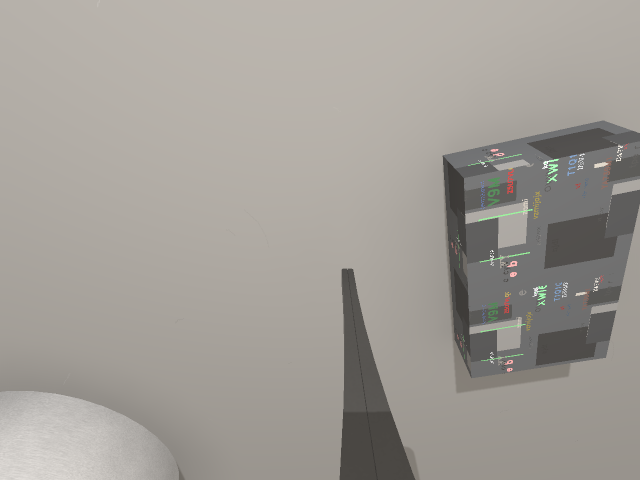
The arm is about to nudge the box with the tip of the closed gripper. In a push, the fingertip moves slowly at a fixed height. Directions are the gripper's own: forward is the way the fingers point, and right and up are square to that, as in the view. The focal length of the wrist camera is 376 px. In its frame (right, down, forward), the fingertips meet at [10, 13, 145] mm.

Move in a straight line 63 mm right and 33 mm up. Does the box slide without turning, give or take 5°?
No
